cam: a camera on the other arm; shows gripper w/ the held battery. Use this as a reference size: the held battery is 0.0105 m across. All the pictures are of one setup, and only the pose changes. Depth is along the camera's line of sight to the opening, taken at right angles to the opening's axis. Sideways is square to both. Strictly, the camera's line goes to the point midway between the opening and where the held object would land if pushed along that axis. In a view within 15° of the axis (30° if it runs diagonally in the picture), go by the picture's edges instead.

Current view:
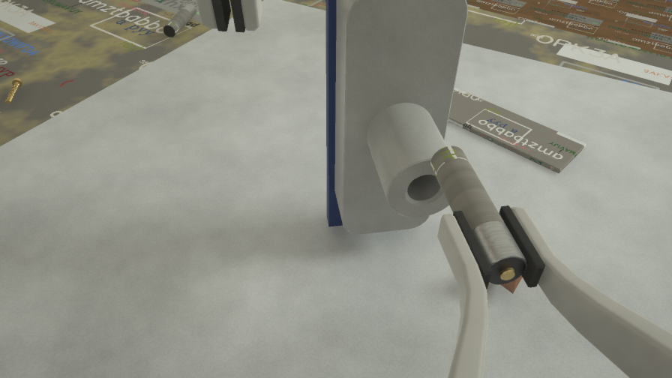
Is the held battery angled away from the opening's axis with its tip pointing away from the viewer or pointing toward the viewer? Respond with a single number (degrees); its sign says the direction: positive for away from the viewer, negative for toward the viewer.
0
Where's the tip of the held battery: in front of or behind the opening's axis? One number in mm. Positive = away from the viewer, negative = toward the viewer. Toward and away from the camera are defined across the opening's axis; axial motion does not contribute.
-10.1
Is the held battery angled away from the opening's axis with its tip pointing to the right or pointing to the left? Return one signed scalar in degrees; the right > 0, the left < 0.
0
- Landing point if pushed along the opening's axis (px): [445, 155]
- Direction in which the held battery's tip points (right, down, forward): [-0.15, -0.65, 0.75]
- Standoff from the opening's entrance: 1.9 mm

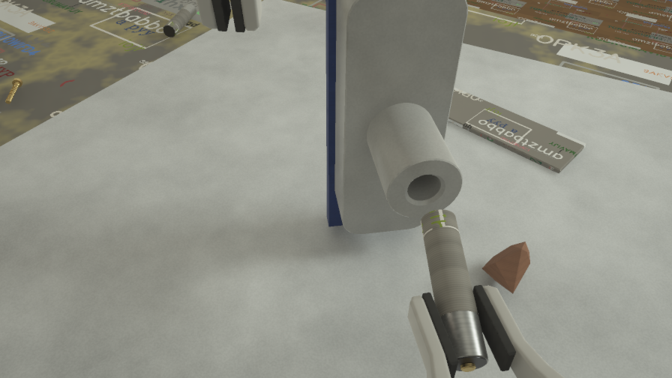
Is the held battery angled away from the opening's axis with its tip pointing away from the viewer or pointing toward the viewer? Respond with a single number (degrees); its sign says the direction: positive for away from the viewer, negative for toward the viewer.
-6
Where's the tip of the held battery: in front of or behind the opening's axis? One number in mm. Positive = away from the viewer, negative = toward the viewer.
-0.1
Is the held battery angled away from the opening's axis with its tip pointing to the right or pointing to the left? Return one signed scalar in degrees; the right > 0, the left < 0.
+10
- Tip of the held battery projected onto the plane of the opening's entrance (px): [425, 190]
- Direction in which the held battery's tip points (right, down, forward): [-0.04, -0.78, 0.63]
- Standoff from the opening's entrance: 13.2 mm
